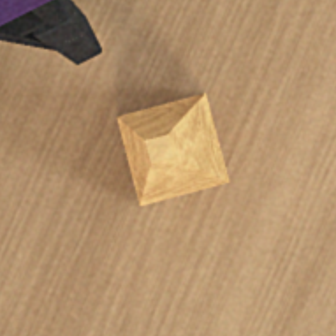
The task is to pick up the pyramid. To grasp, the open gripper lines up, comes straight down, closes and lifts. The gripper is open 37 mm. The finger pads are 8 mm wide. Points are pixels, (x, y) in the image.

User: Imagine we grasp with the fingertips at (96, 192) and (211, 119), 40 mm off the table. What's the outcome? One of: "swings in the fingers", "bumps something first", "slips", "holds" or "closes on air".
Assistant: holds
